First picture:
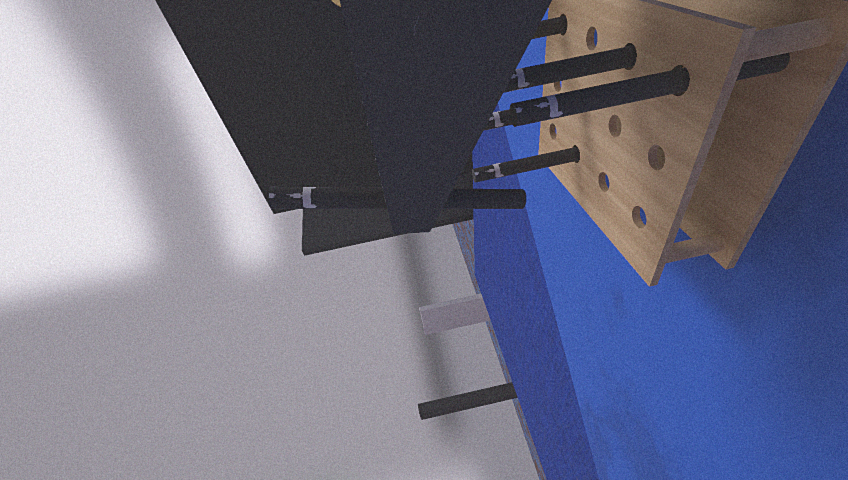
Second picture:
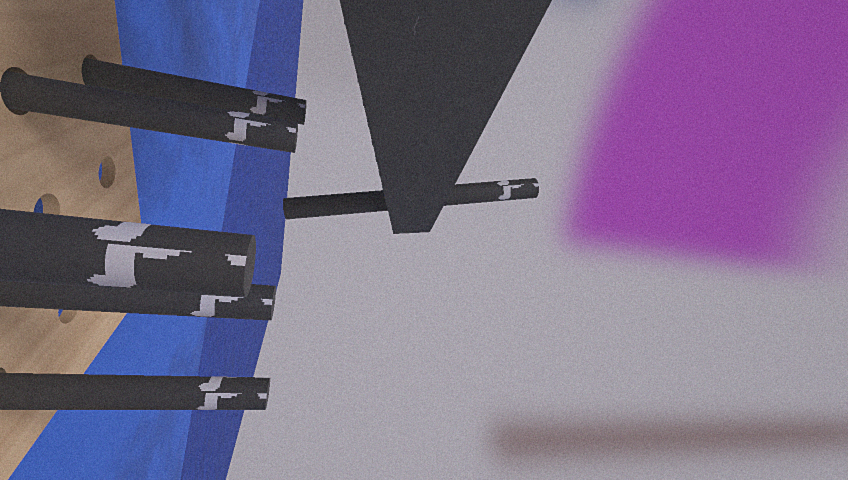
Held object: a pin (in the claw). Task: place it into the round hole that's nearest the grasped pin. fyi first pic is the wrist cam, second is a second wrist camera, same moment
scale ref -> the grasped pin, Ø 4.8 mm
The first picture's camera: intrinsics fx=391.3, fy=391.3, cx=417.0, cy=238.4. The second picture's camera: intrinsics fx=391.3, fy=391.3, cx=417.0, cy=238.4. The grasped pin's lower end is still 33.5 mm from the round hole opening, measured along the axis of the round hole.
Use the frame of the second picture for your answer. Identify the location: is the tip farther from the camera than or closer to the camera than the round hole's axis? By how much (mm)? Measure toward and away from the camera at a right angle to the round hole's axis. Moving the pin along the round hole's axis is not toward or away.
Farther, 1.9 mm
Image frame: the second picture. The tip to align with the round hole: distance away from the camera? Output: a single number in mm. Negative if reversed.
-1.9
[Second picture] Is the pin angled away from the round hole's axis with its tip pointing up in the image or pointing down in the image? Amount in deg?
Down, 12°
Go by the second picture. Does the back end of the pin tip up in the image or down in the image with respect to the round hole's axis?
Up
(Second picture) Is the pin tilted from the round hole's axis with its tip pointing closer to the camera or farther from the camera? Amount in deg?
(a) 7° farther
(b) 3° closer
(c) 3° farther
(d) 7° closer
a
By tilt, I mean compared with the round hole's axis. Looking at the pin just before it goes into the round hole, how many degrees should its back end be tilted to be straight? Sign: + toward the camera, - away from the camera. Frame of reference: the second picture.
-7°
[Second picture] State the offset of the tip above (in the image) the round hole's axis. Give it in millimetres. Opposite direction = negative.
-2.9
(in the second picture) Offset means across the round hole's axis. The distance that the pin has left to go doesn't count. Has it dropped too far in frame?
Yes
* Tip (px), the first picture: (522,199)
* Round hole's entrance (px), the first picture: (656,157)
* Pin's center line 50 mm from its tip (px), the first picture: (310,198)
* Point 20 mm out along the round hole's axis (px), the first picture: (576,174)
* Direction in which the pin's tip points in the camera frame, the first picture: [0.98, -0.01, 0.17]
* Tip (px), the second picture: (285,208)
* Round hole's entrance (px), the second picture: (107,172)
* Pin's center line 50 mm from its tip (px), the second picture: (501,190)
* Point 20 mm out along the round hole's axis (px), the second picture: (218,186)
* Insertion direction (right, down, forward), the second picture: [-0.96, -0.11, -0.25]
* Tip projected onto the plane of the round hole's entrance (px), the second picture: (111,187)
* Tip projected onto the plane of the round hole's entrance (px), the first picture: (654,170)
